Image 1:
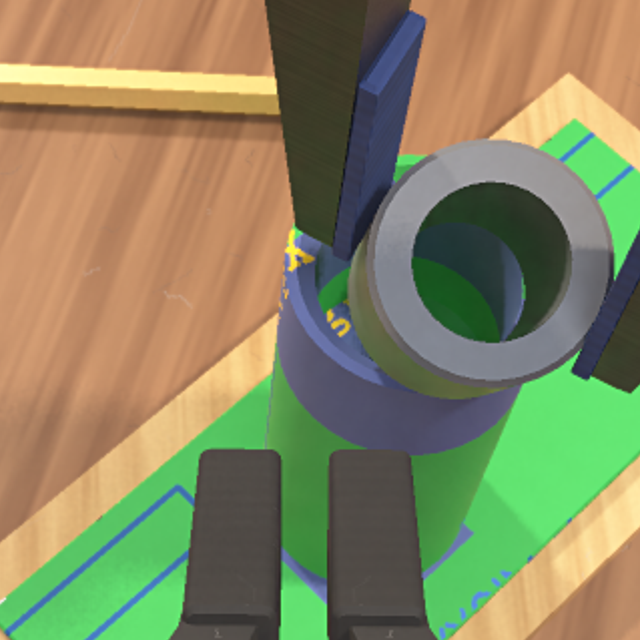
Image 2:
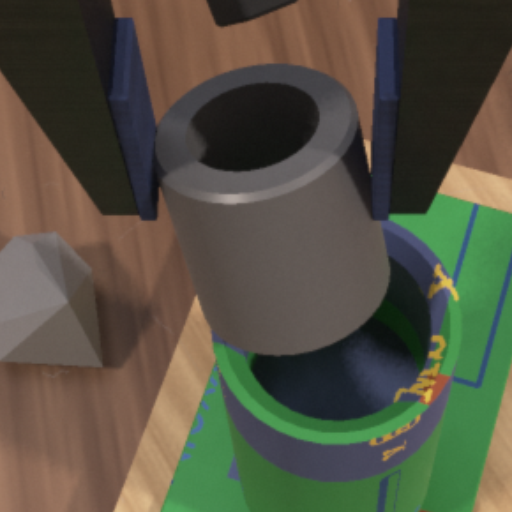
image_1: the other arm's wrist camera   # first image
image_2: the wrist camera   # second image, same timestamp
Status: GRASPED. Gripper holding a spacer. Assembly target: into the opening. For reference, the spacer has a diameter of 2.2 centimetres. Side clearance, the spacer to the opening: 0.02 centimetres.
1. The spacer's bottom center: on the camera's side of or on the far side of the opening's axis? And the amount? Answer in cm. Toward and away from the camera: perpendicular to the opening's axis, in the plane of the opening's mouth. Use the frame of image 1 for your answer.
0.41 cm to the camera's side
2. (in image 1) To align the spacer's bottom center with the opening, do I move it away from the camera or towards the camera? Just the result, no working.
Away
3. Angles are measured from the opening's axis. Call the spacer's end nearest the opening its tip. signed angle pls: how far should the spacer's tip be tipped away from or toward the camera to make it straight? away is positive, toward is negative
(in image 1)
-23°
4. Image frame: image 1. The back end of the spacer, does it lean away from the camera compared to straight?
No
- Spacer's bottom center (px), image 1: (455, 291)
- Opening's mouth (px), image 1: (421, 269)
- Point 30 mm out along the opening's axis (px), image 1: (466, 98)
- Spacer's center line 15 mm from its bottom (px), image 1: (477, 273)
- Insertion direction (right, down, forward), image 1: [-0.05, 0.41, 0.91]
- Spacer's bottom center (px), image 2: (294, 281)
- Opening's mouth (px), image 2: (336, 321)
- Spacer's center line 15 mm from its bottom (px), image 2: (268, 184)
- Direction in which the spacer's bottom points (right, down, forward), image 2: [0.17, 0.74, 0.65]
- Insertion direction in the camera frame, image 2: [0.00, 0.46, 0.89]
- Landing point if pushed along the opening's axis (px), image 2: (295, 296)
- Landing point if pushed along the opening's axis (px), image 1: (448, 312)
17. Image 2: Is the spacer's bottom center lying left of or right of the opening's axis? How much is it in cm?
0.47 cm left
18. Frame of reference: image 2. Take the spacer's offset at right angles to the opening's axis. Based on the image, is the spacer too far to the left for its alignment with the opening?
Yes
